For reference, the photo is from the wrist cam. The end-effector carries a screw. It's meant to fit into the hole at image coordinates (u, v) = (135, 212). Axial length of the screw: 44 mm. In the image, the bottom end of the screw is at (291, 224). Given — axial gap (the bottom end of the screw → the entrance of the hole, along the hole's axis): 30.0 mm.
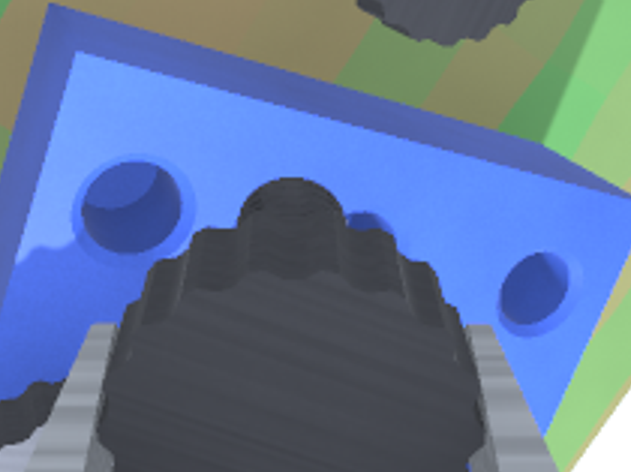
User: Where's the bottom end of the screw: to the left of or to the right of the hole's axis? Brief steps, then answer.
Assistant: Tip at (291, 224), hole at (135, 212)
Gap along the axis ≈ 30.0 mm
Pushed straight in, it lands at (232, 154)
Its miss has a component of 100.2 px to the right
Scale that way ≈ 5.8 px/mm
Offset = 100.2 / 5.8 = 17.3 mm
Final answer: Right
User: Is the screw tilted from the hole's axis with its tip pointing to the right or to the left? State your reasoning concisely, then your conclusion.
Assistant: Tip at (291, 224)
30 mm back along its center line: (291, 350)
If it were straight, that would be at (380, 329)
The difference has a component of 84.0 px to the left
At about 8.32 px/mm, that's 84.0 / 8.32 = 10.1 mm
Its rear end leans asin(10.1 / 30) = 20° that way, so its tip points to the right
Final answer: Right
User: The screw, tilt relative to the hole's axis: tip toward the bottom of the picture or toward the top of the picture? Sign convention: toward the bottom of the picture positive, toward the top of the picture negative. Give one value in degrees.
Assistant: -3
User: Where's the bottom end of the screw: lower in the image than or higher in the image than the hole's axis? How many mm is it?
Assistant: 8.4 mm higher
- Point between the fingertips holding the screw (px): (291, 343)
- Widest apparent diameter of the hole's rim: 104 px
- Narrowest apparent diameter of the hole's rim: 92 px
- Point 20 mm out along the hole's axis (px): (160, 264)
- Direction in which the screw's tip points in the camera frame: [0.00, -0.41, 0.91]
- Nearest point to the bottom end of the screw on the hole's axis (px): (175, 296)
